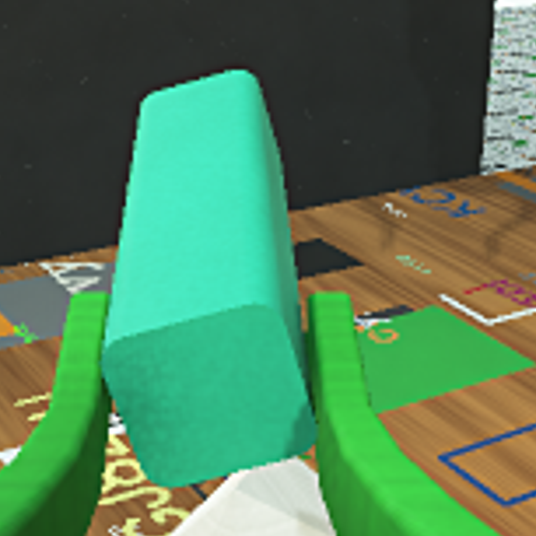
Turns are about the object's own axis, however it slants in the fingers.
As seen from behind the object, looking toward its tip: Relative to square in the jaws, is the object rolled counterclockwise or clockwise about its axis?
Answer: counterclockwise

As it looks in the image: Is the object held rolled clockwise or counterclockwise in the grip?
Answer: counterclockwise
